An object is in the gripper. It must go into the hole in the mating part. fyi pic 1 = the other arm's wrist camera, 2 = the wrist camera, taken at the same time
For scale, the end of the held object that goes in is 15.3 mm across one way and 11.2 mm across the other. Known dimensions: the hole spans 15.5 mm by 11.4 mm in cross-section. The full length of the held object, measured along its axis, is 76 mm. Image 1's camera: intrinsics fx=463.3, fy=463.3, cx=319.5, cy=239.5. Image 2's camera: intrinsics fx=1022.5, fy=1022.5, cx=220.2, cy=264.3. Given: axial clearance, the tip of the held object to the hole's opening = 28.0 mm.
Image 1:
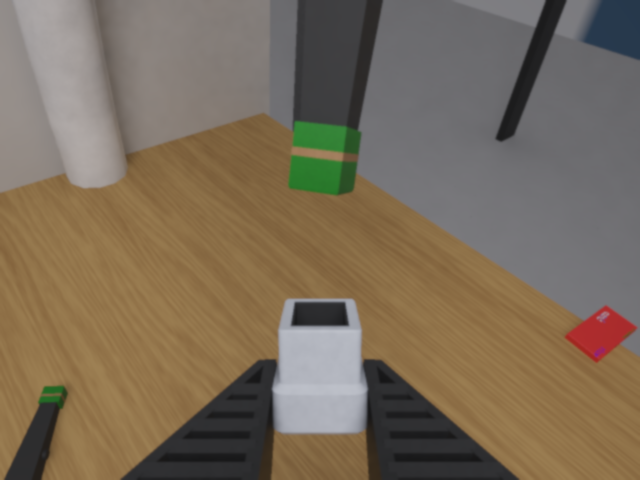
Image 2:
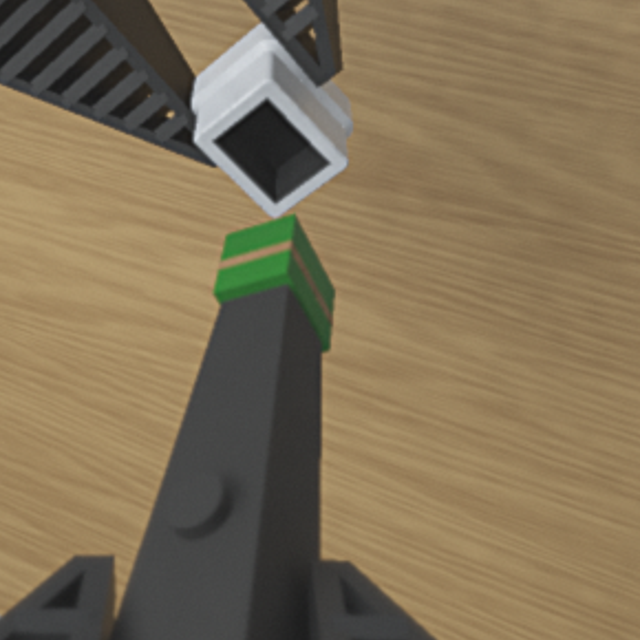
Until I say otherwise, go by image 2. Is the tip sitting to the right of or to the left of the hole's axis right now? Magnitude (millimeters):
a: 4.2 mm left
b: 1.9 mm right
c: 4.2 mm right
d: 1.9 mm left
b

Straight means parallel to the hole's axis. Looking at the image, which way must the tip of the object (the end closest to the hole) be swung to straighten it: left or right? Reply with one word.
left

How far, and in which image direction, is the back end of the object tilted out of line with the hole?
5° to the left

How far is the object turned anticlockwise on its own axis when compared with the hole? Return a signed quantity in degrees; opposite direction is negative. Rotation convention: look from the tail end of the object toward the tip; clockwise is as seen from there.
-17

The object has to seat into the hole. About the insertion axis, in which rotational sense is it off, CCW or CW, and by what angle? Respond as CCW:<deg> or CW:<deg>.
CW:17

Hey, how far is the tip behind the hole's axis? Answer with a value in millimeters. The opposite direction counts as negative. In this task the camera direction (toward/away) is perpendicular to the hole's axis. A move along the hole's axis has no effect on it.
3.0

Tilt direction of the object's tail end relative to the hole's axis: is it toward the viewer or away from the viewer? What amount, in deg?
away, 4°

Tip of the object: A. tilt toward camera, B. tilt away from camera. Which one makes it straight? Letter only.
B

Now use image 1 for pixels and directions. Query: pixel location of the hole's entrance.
(319,313)

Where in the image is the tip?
(322,190)

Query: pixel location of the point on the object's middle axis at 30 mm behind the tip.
(339,51)

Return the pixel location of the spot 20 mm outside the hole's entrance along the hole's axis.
(319,227)

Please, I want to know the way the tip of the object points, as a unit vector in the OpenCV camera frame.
[-0.12, 0.97, 0.19]

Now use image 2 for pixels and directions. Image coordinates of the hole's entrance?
(271,152)

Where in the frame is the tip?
(281,259)

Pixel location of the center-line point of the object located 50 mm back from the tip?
(238,535)

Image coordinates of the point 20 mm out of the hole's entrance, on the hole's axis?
(270,214)

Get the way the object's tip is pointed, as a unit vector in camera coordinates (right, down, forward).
[0.14, -0.63, 0.77]

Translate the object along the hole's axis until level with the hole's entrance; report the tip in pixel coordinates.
(282,168)

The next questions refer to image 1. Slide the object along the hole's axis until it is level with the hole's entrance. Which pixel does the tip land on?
(322,307)

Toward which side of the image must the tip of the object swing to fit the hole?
Right

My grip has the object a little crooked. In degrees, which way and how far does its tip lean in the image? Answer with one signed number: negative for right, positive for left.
7°
